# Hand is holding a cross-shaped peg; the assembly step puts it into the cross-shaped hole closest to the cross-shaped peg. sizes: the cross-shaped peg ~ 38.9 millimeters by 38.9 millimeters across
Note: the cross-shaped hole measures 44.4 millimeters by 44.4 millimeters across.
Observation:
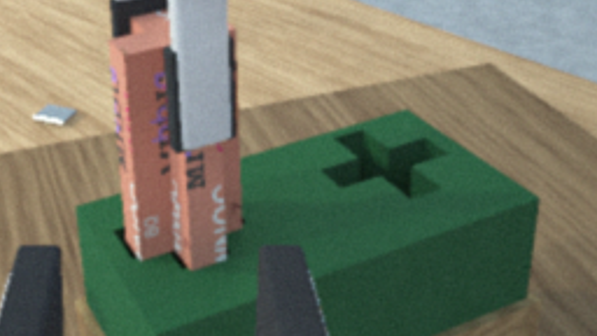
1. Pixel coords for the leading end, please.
(184, 233)
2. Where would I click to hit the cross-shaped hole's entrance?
(179, 226)
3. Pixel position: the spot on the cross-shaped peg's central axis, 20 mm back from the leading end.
(181, 186)
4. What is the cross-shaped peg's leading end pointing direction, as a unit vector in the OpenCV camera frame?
[0.06, 0.91, 0.41]
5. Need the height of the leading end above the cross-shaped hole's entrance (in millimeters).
0.1
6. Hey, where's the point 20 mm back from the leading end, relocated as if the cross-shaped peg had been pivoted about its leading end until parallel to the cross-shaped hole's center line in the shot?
(181, 186)
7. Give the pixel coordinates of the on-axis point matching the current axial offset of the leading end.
(179, 226)
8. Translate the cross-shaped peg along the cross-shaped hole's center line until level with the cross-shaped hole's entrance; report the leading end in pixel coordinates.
(184, 234)
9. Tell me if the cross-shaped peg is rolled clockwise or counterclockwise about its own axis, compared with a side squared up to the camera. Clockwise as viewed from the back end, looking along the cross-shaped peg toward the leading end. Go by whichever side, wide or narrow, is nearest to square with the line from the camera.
counterclockwise
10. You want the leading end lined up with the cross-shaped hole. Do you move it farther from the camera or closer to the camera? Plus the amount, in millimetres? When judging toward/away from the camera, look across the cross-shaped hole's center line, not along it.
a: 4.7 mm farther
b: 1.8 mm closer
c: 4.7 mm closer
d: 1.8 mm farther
a
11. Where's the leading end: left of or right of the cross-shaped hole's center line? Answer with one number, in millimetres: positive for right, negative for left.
1.6
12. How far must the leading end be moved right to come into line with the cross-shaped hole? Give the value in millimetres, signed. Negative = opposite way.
-1.6
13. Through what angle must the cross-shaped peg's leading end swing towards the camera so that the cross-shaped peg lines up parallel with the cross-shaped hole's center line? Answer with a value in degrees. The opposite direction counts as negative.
0
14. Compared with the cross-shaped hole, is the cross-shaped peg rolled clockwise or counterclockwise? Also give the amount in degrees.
0°
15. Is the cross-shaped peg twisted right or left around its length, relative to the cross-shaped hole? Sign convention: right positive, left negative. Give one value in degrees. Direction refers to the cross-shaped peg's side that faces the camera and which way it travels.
0
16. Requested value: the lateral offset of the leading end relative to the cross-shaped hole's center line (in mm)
4.9
